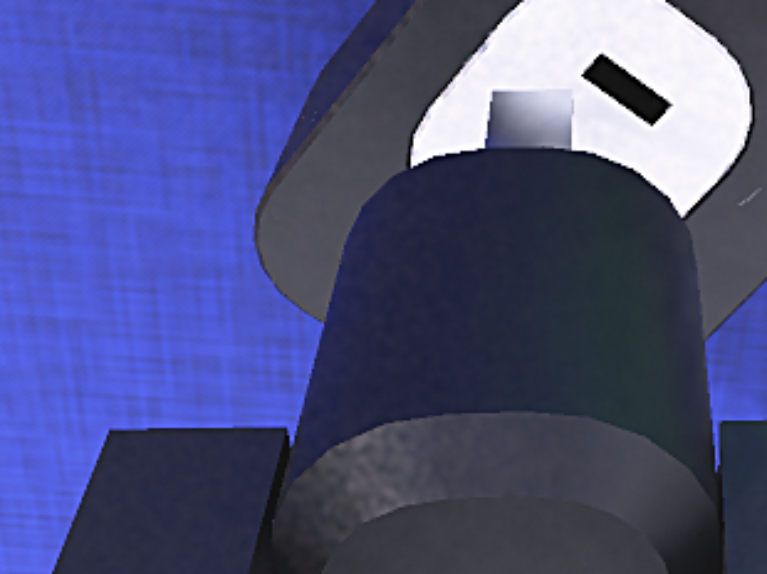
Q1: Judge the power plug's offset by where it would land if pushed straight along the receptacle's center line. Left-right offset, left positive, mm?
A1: 3.2 mm

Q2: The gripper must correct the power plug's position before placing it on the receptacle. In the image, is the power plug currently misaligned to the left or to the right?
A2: To the left

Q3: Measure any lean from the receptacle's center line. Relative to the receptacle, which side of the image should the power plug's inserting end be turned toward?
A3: Right

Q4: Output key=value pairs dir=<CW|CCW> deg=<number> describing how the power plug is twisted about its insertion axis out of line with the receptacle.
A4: dir=CCW deg=39

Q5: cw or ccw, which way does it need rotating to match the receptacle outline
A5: cw

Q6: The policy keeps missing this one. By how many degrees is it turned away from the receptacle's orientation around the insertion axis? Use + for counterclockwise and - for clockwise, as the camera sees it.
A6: 39°
